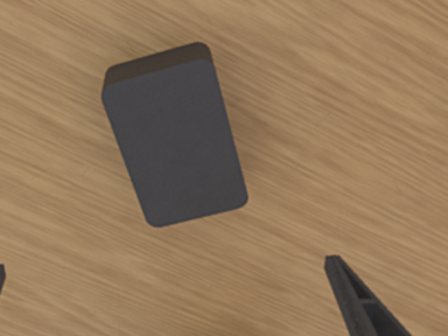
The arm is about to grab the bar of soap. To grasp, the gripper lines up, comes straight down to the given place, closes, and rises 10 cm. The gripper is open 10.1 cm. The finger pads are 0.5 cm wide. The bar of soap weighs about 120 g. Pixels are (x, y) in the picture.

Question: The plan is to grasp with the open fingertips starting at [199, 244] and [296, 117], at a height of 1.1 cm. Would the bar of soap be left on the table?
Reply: Yes
